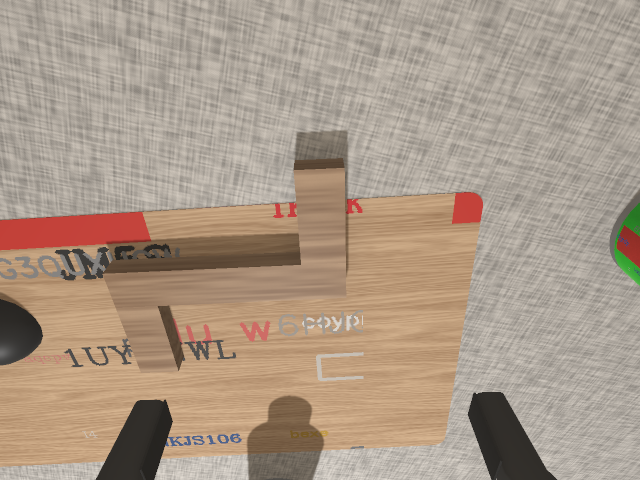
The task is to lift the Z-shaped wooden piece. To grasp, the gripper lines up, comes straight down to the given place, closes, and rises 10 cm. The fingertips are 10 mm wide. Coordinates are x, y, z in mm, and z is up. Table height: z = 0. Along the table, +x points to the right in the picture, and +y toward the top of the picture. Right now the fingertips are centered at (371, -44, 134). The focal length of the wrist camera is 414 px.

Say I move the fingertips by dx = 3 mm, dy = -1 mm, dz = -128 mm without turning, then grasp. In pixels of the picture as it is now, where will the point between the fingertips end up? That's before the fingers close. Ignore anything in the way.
(321, 212)

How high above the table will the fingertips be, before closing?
6 mm

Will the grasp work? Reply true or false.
true
